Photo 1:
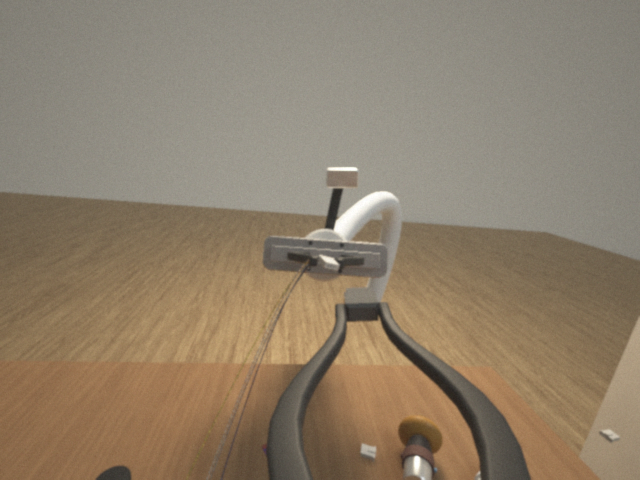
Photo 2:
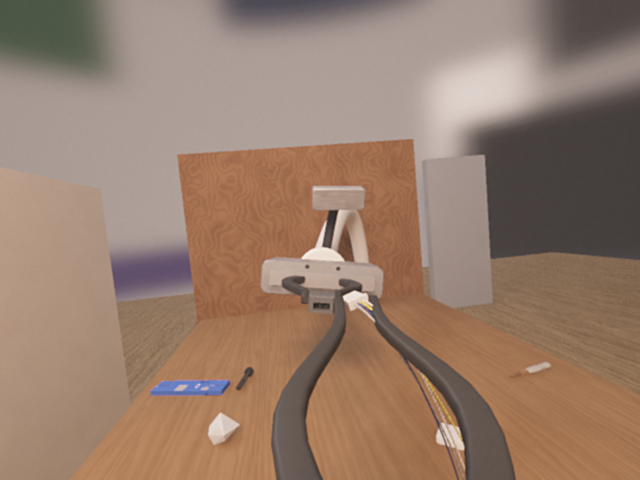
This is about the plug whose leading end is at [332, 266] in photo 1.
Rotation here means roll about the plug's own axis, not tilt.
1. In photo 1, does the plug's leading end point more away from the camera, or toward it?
toward

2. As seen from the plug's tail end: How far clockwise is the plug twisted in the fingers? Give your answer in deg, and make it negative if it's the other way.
-16

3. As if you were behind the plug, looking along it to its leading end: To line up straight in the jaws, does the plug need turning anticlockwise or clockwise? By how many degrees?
clockwise, 16°

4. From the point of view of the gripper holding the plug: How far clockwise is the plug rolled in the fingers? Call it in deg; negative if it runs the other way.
-16

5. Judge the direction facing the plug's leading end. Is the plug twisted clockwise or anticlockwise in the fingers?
clockwise
